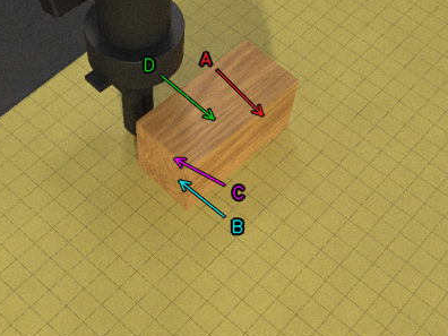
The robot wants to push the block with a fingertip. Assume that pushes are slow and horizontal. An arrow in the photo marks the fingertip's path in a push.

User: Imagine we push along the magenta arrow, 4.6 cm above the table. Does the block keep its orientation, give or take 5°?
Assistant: No.

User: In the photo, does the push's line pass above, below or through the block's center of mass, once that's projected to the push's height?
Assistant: Below it

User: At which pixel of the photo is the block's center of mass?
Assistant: (216, 124)

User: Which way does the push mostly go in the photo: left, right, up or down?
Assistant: left

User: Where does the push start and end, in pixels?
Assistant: From (224, 185) to (175, 158)
